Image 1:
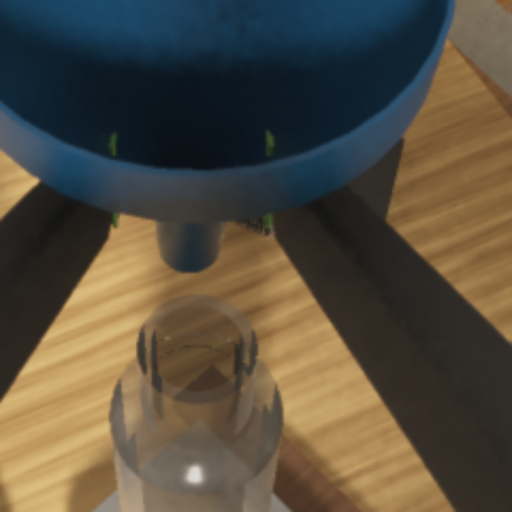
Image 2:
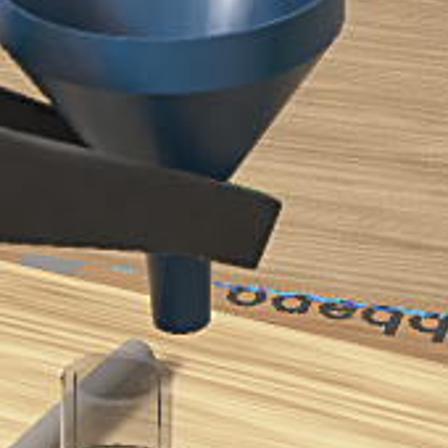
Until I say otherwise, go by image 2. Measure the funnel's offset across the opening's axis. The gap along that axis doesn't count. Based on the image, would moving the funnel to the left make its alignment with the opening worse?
No
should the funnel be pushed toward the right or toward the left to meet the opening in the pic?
toward the left
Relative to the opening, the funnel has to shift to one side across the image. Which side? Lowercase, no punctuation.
left
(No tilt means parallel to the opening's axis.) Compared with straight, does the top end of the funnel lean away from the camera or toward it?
toward
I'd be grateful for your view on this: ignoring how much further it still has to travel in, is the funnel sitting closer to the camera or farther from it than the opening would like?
farther
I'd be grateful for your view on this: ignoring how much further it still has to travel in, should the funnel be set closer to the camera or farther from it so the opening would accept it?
closer
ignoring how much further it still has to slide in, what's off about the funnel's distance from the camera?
it's too far
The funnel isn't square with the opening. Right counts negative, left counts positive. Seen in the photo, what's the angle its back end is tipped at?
3°
